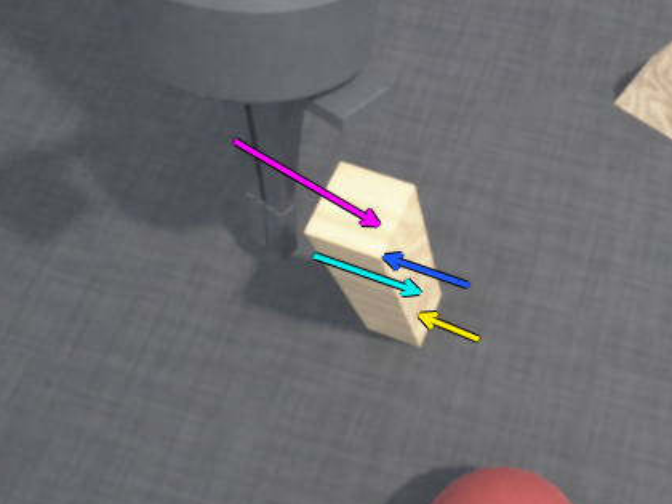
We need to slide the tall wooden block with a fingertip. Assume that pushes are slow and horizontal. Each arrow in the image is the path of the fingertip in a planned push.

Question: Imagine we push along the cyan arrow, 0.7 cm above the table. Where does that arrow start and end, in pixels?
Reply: From (315, 256) to (417, 291)

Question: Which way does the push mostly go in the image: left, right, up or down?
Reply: right

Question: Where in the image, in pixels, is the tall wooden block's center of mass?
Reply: (386, 270)

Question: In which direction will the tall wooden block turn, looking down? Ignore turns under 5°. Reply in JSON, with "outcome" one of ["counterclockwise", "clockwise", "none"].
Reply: {"outcome": "clockwise"}
